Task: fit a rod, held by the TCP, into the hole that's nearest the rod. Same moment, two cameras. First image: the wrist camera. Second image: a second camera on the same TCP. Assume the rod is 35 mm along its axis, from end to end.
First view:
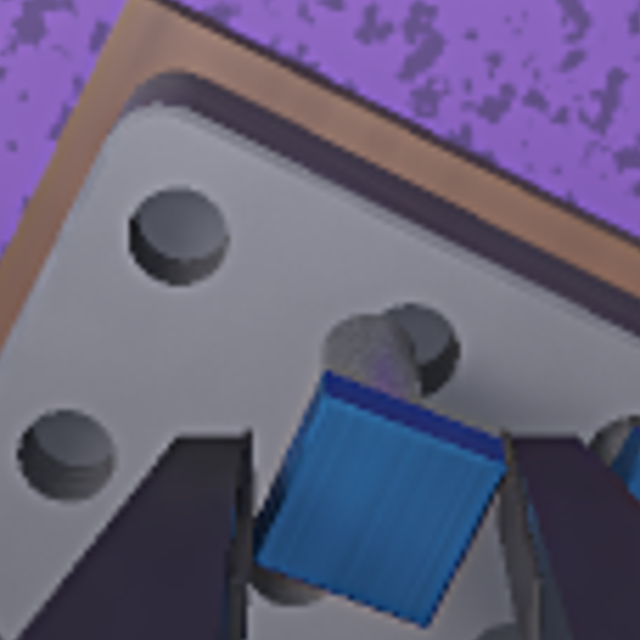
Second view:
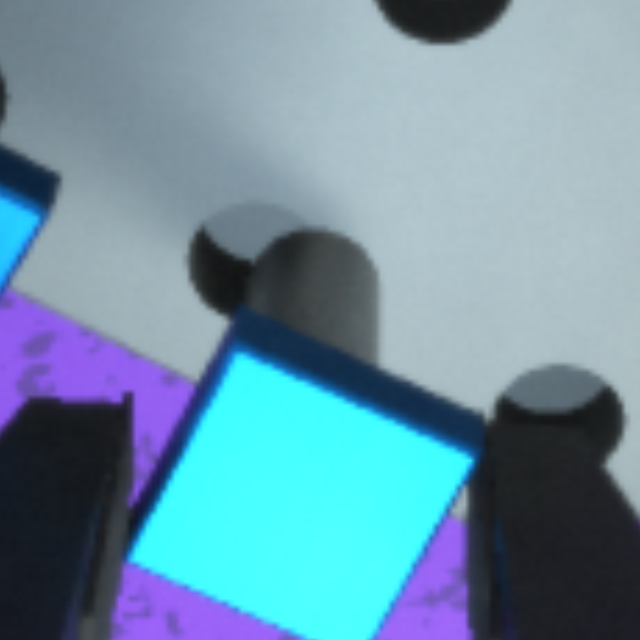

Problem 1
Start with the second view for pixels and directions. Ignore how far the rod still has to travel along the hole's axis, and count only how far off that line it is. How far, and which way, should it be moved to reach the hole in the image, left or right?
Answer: 4 mm left

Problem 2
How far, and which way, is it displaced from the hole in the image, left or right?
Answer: 4 mm right

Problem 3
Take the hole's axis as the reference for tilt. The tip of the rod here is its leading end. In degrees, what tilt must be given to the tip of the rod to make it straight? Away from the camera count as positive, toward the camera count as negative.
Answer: -5°

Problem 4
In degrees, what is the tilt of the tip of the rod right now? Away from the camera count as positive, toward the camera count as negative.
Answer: +5°
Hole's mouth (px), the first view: (410, 352)
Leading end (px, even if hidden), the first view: (367, 353)
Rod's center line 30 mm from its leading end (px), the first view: (376, 488)
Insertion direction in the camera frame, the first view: [-0.01, -0.29, 0.96]
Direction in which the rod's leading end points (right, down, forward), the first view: [-0.01, -0.36, 0.93]
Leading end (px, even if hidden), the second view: (314, 282)
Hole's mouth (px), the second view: (256, 264)
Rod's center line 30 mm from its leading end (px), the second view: (302, 470)
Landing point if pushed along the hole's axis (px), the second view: (315, 272)
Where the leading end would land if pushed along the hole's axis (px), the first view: (367, 348)
